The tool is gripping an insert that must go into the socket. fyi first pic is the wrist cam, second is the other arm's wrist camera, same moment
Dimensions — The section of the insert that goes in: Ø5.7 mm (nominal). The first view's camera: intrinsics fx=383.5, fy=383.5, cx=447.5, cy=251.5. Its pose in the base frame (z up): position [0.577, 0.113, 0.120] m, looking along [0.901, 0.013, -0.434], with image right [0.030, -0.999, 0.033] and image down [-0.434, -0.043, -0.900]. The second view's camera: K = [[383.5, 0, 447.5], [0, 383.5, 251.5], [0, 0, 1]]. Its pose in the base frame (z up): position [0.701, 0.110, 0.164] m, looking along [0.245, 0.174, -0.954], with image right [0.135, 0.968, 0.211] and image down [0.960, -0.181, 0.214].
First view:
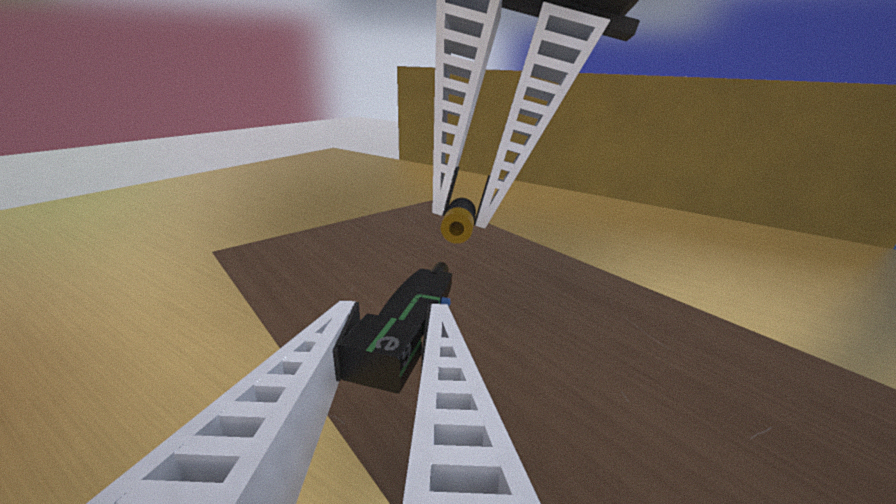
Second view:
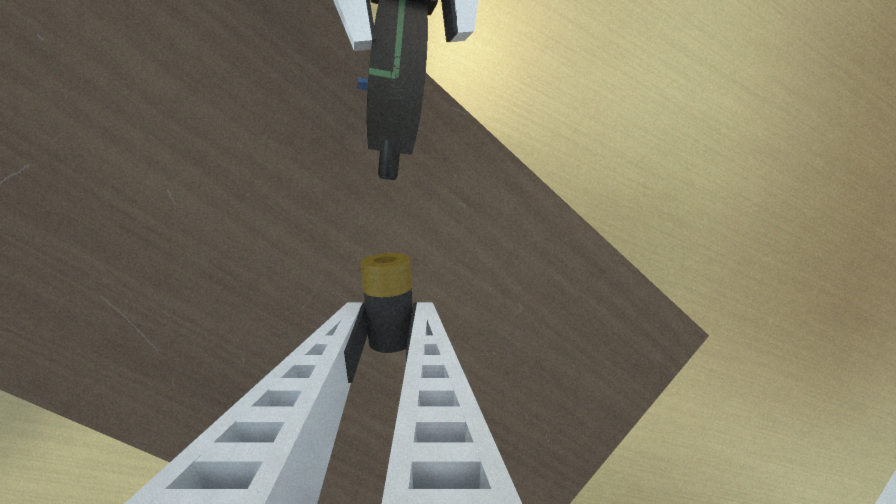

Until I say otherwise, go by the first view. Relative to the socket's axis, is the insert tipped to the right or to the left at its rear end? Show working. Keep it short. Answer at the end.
Tip at (442, 267)
50 mm back along its center line: (386, 344)
If it were straight, that would be at (416, 349)
The difference has a component of 30.1 px to the left
At about 3.81 px/mm, that's 30.1 / 3.81 = 7.9 mm
Its rear end leans asin(7.9 / 50) = 9° that way, so its tip points to the right
Final answer: Left
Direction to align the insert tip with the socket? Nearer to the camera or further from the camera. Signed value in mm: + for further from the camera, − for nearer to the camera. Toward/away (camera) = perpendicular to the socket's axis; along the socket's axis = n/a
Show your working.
The first view: tip at (442, 267), socket at (456, 228)
The second view: tip at (387, 179), socket at (385, 259)
Let g be the gap along the axis, d the offset away from the first view's camera, and s the offset to the right in the first view
s ≈ -0.7 mm
In the first view it looks 15.5 mm out along the axis: 0.35 g + 0.94 d + 0.01 s = 15.5
In the second view it looks 23.0 mm out along the axis: 0.96 g + 0.27 d + 0.06 s = 23.0
Solving: g = 21.6 mm, d = 8.4 mm
Final answer: -8.4
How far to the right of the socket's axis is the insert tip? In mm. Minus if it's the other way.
-0.7
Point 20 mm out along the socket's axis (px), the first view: (450, 246)
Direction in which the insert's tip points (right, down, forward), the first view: [0.28, -0.37, 0.88]
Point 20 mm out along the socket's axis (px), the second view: (379, 187)
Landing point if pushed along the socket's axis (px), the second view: (392, 251)
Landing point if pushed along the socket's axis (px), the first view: (449, 245)
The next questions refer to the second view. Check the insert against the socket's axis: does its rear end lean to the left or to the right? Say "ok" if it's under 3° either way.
Right
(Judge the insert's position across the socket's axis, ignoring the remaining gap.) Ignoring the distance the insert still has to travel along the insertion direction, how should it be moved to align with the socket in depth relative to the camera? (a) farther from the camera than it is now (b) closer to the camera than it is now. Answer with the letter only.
b
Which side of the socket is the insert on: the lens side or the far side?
the far side
